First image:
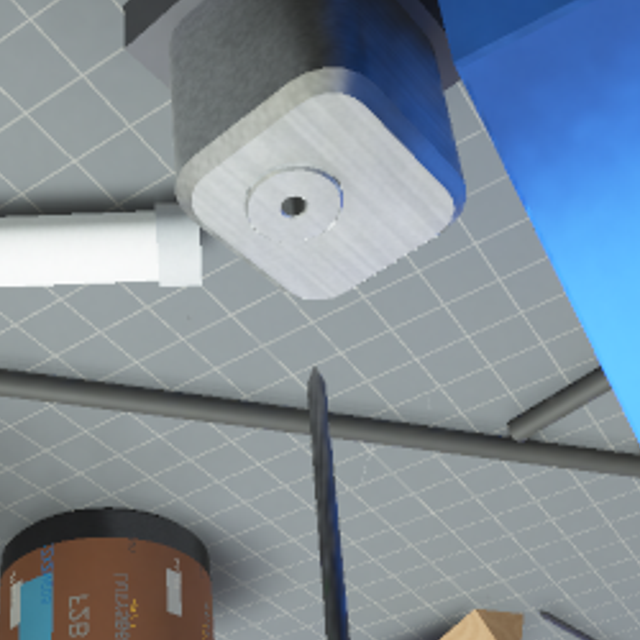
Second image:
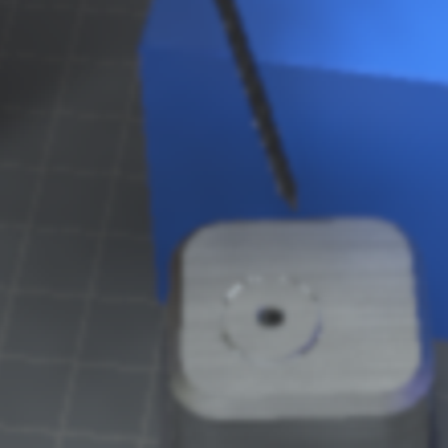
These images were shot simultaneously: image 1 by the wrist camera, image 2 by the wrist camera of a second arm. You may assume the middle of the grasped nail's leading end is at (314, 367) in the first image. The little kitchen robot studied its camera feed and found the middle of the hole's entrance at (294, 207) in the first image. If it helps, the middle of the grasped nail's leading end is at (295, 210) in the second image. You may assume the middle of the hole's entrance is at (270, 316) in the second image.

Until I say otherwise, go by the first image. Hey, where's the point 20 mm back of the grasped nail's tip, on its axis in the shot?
(324, 474)
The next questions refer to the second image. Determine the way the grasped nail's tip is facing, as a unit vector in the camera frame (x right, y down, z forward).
[0.24, 0.80, 0.56]
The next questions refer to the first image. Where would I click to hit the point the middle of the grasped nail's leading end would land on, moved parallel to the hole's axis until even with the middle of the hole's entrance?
(297, 227)
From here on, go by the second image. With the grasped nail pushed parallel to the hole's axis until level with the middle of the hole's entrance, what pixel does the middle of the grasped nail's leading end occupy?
(295, 328)
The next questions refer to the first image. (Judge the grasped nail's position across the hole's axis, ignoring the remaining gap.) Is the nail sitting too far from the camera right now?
Yes
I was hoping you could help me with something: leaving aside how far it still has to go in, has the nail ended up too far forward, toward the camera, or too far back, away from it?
back
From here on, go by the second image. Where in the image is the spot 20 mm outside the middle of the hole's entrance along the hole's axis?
(269, 219)
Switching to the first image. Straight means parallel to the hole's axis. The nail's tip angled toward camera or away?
away
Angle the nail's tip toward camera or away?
toward
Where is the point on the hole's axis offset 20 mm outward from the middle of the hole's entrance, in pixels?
(308, 323)
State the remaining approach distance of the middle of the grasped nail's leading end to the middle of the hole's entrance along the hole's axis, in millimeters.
24 mm
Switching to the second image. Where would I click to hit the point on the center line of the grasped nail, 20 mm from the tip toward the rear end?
(254, 89)
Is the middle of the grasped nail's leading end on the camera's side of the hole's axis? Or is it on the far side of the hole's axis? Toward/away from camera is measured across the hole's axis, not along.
camera's side
